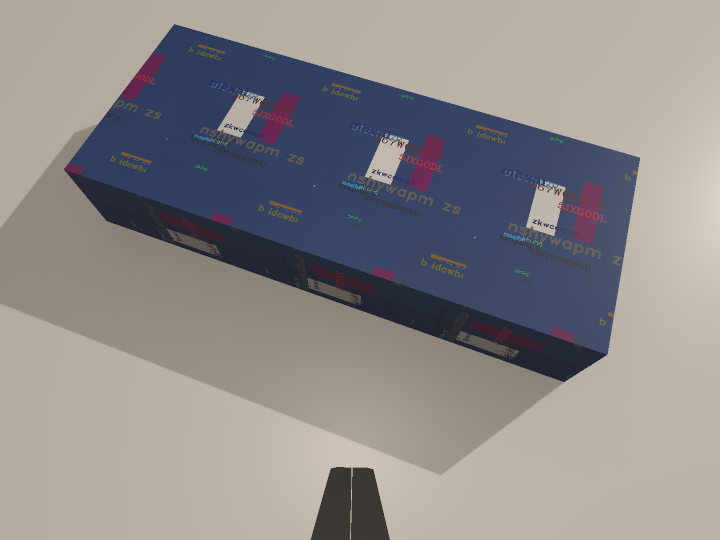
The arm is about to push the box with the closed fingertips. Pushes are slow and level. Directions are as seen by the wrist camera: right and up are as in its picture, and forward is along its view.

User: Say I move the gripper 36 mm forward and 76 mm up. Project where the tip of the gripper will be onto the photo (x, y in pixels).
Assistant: (352, 211)

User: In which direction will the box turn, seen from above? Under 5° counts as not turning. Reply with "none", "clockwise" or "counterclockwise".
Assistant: none
